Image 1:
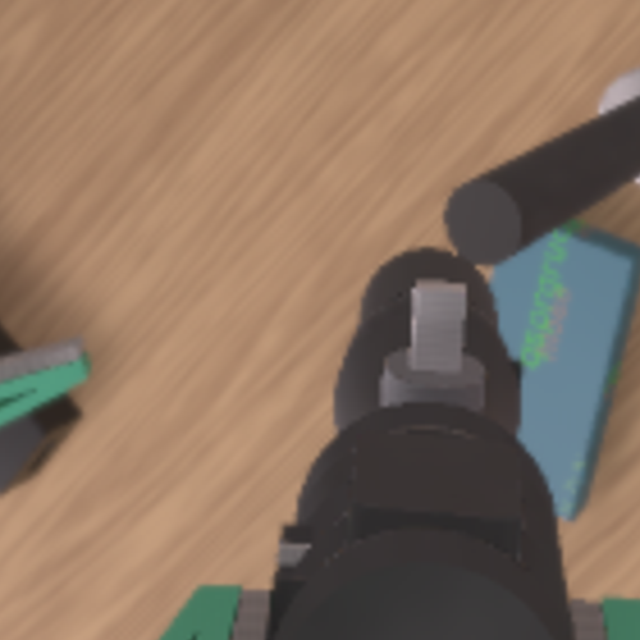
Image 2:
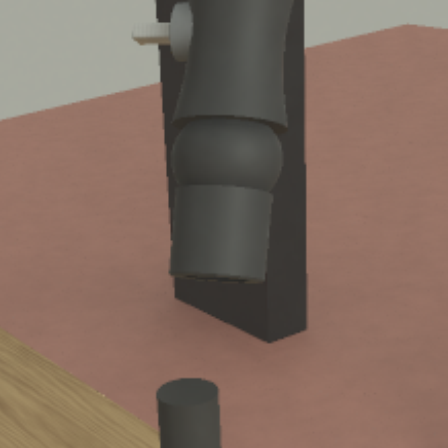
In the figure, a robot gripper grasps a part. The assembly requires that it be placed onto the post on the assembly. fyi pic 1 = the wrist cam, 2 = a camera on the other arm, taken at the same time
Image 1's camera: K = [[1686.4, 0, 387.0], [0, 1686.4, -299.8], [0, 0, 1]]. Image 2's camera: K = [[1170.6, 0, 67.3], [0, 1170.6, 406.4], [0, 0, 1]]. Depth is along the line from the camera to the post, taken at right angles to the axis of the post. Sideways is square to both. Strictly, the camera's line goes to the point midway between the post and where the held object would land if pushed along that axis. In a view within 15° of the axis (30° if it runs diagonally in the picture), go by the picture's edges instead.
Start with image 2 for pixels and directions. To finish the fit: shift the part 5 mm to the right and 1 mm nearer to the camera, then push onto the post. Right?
No. That move goes the wrong way. Tilt the part's tail end 8.0° to the left and 24.9° nearer to the camera, pivoting on its leading end. Move the part 5 mm to the left and 1 mm nearer to the camera. Then guide it straight on.
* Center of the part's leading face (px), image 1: (428, 314)
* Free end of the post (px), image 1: (482, 223)
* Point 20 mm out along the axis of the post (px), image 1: (399, 269)
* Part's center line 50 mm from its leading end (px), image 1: (425, 573)
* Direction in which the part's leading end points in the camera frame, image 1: [0.03, 0.00, 1.00]
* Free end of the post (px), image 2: (187, 391)
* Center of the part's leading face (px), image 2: (216, 278)
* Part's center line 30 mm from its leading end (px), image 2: (234, 69)
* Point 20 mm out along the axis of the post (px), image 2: (179, 267)
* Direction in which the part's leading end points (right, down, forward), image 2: [-0.08, 1.00, 0.06]
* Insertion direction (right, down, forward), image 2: [0.10, 0.88, 0.46]
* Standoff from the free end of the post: 18 mm
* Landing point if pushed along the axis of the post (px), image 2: (221, 387)
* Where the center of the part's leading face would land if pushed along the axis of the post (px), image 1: (498, 270)
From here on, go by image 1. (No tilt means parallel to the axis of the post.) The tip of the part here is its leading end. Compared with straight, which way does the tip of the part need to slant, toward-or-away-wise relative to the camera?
Toward the camera
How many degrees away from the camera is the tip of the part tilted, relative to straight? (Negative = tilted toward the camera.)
20.6°
